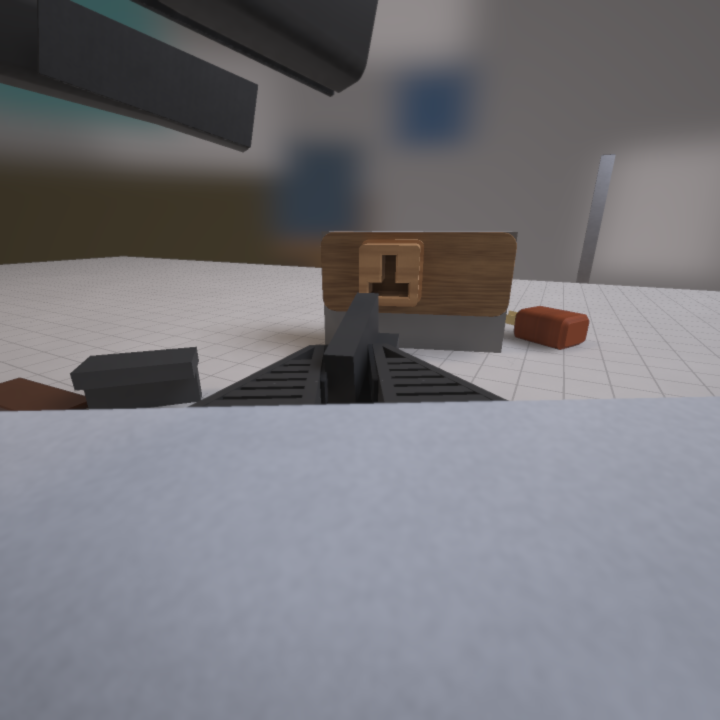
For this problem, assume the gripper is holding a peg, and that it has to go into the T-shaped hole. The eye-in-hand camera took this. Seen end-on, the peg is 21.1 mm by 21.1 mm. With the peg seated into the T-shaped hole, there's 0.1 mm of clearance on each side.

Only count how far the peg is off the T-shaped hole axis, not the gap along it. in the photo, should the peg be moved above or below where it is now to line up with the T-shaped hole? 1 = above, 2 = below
1
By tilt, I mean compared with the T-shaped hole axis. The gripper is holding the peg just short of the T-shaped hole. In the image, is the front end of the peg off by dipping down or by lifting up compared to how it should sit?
up
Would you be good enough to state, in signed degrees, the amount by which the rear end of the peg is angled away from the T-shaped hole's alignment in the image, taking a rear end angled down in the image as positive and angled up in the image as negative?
+10°
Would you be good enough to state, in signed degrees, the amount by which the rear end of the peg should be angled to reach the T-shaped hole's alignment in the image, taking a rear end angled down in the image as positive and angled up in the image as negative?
-10°
